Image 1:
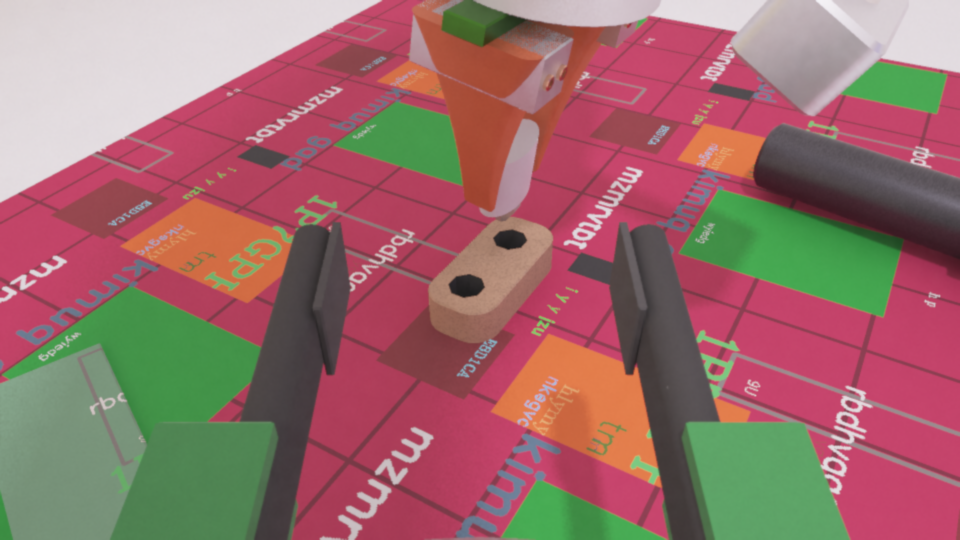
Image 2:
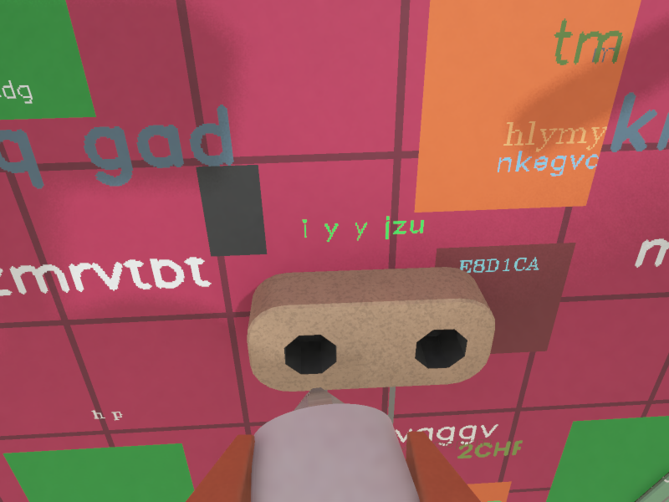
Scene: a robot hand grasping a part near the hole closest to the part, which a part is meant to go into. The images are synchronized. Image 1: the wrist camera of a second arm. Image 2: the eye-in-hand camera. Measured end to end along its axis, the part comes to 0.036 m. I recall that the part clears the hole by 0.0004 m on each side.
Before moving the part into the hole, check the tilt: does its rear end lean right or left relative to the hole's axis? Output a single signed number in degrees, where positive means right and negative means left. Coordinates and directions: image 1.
6
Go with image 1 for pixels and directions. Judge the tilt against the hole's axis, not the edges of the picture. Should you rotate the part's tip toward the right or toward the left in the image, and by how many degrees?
Toward the right, 6°
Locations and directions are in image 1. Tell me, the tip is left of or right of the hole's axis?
Left
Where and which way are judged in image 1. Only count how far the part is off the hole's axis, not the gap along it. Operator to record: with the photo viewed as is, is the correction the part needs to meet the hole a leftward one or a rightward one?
Rightward
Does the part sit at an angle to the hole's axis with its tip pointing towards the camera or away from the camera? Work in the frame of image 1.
Away
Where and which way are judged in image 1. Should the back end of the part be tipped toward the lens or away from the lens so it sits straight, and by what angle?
Away from the lens, 9°
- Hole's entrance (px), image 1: [510, 239]
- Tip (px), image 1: [501, 216]
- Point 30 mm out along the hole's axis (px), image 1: [510, 172]
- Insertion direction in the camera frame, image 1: [0.02, 0.77, 0.63]
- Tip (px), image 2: [317, 396]
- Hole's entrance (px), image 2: [310, 355]
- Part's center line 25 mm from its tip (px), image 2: [331, 483]
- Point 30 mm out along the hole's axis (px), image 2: [312, 464]
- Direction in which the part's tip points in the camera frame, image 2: [-0.14, -0.35, 0.93]
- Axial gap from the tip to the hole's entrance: 10 mm
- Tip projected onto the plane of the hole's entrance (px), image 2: [316, 364]
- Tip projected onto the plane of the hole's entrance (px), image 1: [501, 238]
